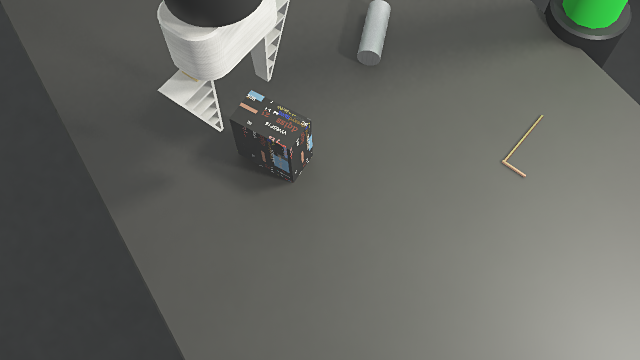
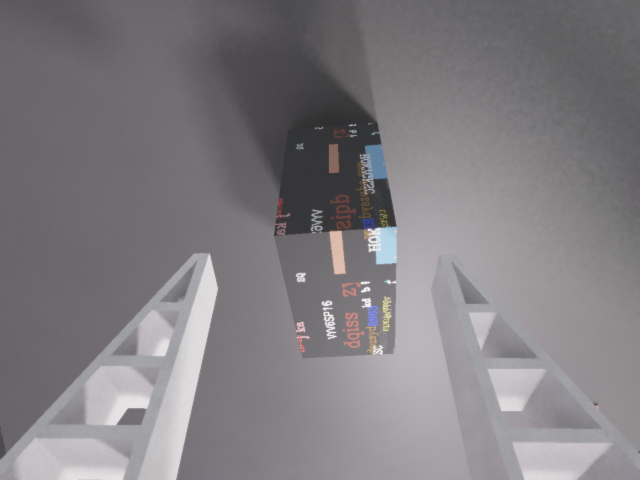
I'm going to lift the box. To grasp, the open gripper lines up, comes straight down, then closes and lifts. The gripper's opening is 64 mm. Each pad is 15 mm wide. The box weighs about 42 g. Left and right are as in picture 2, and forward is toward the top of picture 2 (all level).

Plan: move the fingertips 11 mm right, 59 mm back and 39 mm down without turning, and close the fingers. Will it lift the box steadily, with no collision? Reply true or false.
true
